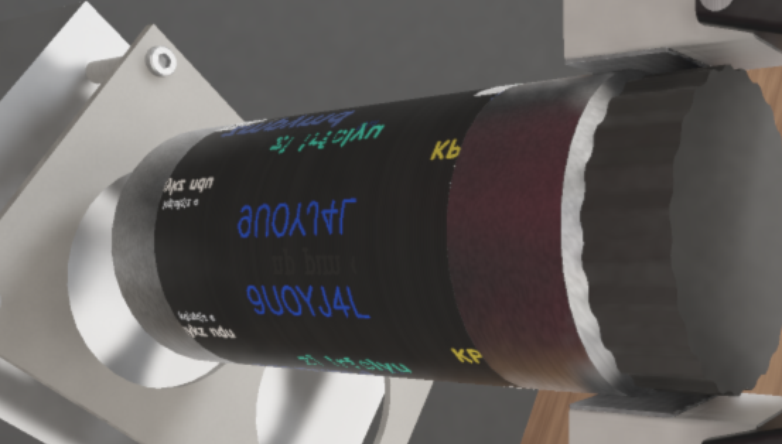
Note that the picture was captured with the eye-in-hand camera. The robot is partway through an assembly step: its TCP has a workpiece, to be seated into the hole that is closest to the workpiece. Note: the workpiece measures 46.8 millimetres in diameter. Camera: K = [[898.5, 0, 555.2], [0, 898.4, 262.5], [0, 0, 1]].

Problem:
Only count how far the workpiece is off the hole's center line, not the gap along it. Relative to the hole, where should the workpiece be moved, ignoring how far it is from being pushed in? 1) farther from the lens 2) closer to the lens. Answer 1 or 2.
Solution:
1

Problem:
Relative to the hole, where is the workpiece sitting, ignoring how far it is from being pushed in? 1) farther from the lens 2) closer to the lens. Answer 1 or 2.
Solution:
2

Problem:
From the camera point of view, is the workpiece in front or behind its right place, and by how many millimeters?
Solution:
In front, 2.2 mm

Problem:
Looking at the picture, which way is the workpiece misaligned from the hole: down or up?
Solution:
Up

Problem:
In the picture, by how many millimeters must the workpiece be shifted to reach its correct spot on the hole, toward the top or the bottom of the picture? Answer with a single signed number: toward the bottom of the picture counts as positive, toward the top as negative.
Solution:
+6.4 mm

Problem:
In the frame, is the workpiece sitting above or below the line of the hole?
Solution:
Above

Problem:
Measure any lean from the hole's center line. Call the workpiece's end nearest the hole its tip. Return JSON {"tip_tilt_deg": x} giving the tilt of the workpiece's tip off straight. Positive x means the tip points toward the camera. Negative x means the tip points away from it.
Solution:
{"tip_tilt_deg": -3}

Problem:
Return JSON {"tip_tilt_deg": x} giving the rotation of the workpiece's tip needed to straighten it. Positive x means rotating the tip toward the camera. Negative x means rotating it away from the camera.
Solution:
{"tip_tilt_deg": 3}

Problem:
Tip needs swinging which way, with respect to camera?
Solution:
Toward the camera.
